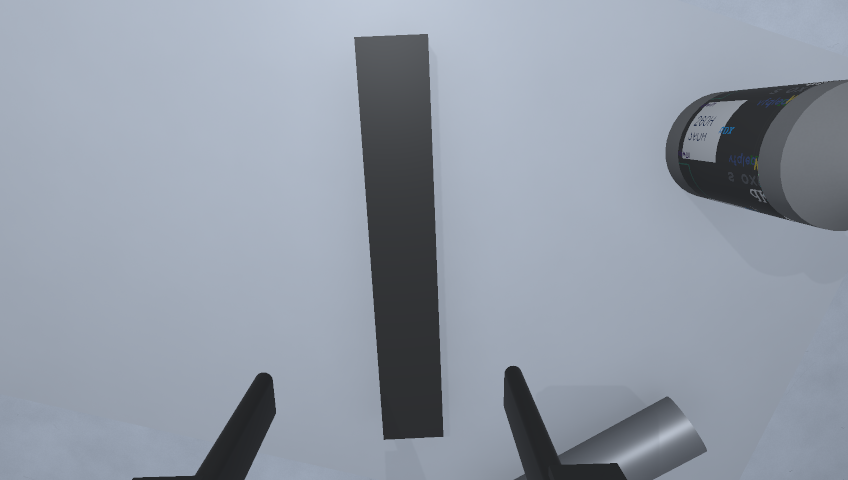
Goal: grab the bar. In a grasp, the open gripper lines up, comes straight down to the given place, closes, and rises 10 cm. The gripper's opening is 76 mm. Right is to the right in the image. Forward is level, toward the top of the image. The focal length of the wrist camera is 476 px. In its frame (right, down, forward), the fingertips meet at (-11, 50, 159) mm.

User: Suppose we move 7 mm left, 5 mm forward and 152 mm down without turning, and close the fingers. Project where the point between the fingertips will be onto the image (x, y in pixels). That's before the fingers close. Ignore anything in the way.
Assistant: (389, 253)

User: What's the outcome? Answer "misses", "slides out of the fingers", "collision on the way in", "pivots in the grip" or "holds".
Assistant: holds

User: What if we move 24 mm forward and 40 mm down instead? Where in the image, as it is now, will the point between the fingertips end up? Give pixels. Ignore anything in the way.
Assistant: (393, 283)

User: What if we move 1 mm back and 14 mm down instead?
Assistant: (391, 372)

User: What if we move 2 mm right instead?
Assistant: (394, 391)

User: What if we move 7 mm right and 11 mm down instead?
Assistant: (410, 374)

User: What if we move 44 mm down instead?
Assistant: (395, 334)

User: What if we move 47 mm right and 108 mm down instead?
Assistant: (484, 283)

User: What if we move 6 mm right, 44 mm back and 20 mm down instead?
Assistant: (410, 464)
